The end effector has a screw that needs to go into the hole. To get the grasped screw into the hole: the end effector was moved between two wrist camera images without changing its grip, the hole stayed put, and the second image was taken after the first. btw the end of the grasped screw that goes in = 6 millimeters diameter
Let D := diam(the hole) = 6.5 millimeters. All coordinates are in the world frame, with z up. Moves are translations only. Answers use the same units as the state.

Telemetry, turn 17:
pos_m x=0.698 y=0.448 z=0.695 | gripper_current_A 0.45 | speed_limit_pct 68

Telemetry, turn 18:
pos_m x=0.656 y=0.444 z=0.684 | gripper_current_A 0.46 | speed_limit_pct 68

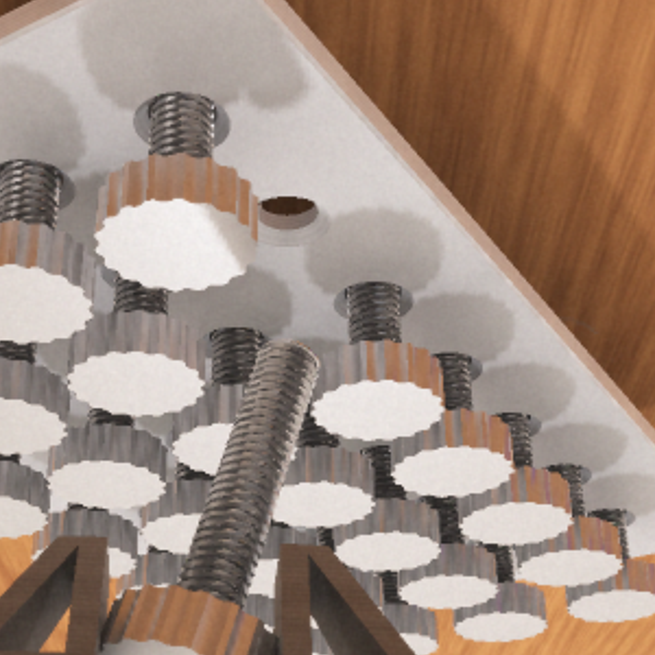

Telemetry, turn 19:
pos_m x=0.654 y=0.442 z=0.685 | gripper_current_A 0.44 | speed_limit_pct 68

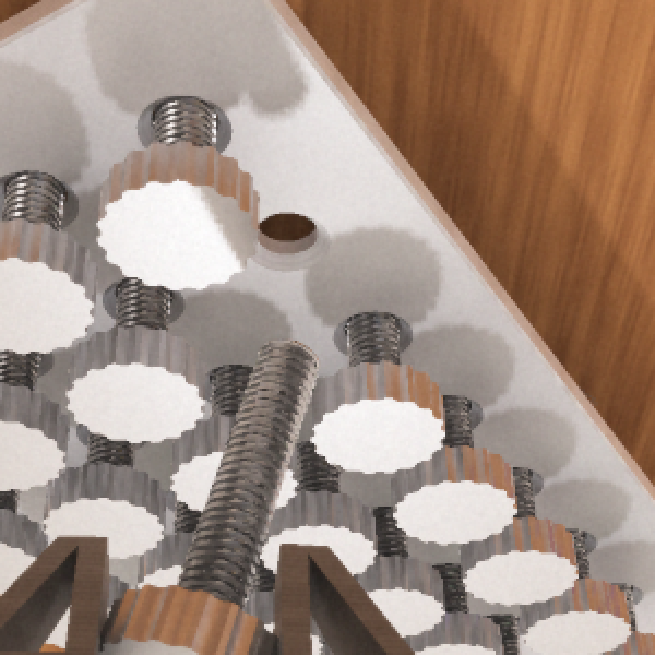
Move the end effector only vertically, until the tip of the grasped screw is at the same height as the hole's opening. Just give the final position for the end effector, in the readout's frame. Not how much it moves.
x=0.654 y=0.442 z=0.666
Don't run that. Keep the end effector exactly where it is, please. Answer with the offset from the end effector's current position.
x=0.000 y=0.000 z=0.000
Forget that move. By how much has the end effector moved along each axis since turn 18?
x=-0.002 y=-0.002 z=0.001
